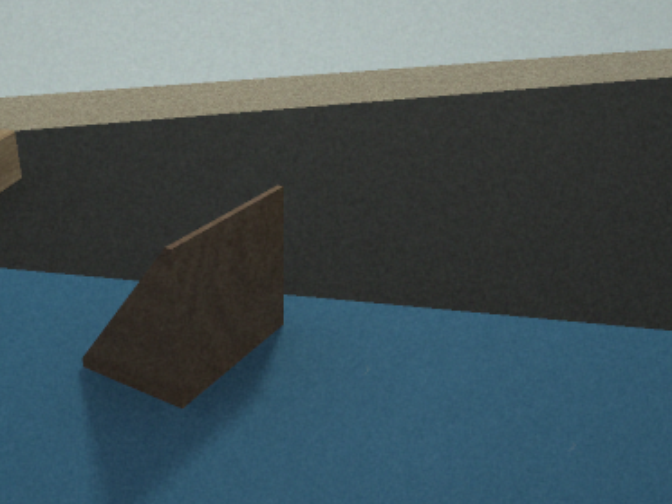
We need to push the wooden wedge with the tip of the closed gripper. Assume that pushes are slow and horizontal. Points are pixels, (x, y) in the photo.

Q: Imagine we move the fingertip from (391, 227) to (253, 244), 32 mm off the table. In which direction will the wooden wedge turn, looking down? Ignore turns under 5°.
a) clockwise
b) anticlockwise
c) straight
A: b
